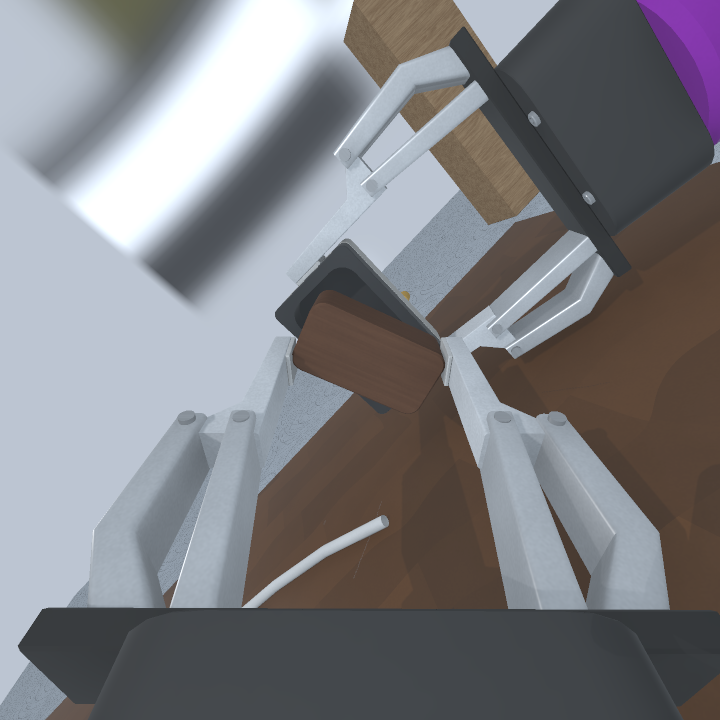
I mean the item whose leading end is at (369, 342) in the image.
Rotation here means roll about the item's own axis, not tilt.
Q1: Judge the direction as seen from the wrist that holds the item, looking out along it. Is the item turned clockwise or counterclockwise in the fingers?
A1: clockwise
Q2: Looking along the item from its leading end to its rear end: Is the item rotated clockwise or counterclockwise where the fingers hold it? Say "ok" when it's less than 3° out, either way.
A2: counterclockwise
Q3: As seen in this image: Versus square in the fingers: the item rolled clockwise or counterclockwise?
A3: clockwise
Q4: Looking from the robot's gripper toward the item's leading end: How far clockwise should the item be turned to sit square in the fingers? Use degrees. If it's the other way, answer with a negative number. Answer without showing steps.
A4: -25
